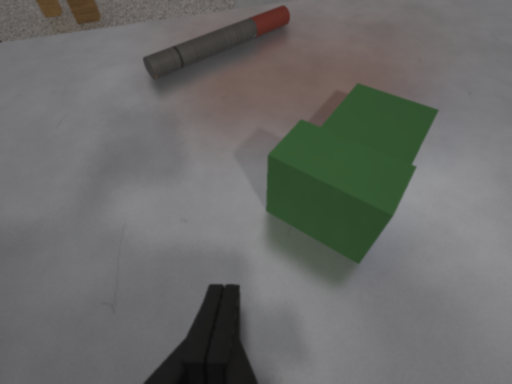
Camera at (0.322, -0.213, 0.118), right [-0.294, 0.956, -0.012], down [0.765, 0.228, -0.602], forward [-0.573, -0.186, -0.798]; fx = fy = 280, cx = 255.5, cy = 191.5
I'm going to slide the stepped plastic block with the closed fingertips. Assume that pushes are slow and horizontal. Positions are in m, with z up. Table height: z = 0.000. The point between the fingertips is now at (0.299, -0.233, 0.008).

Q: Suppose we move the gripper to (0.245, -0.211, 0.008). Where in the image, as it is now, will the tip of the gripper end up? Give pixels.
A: (310, 210)

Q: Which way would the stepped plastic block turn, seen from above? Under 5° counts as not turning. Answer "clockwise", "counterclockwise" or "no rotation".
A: no rotation

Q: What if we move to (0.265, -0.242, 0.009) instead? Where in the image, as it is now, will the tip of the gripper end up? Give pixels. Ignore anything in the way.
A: (234, 226)
